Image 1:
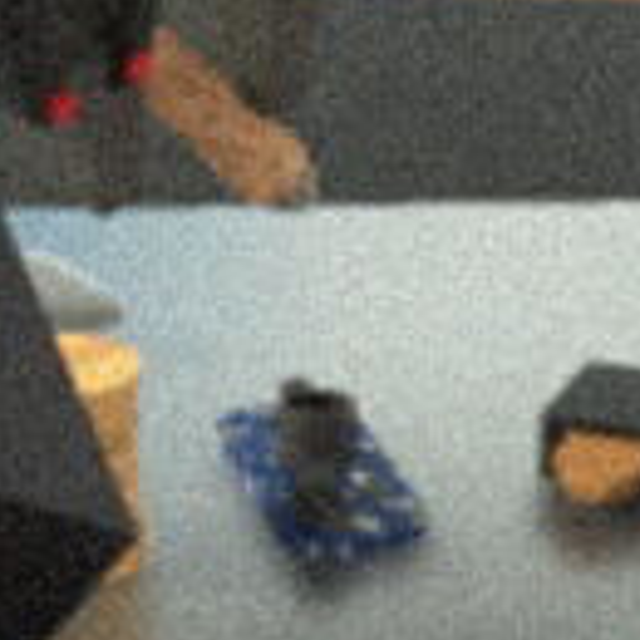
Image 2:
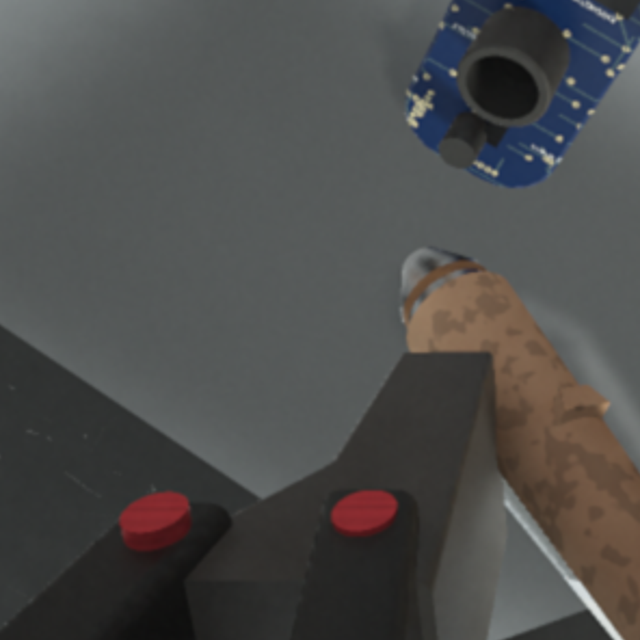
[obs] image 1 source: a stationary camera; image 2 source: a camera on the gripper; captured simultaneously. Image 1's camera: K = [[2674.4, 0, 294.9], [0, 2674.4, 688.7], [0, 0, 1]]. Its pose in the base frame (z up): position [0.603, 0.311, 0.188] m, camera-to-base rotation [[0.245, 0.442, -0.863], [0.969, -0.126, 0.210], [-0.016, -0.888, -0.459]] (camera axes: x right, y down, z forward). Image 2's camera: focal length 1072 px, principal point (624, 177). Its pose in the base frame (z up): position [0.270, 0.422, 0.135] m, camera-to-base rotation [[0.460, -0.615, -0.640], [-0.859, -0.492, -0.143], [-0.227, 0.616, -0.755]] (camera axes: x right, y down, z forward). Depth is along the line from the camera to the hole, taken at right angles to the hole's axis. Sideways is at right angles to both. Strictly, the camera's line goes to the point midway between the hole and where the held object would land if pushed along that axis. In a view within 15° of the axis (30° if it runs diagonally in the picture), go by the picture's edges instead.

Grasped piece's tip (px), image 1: (305, 201)
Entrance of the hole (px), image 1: (316, 401)
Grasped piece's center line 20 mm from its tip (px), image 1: (236, 137)
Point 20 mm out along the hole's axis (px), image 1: (315, 294)
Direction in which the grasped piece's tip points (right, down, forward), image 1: [0.57, 0.39, 0.72]
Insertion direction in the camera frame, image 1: [0.02, 0.89, 0.46]
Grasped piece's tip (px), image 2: (422, 264)
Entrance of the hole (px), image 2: (502, 88)
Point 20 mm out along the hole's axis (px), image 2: (454, 173)
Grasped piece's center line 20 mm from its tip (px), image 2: (504, 379)
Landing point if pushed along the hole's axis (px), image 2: (518, 87)
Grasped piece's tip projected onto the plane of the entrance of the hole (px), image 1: (308, 406)

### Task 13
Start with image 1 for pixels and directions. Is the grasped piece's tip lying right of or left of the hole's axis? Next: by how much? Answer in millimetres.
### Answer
2 mm left

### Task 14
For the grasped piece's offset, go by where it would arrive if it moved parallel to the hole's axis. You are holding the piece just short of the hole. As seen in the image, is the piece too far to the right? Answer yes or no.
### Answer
No

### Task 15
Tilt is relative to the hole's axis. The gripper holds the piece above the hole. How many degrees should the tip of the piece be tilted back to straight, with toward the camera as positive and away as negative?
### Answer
+34°

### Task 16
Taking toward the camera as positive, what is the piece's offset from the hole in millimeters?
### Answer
2 mm

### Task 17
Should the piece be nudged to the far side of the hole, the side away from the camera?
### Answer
Yes

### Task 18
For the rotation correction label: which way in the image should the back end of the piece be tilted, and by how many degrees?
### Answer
Right, 34°

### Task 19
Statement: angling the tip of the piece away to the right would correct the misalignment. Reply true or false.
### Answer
false
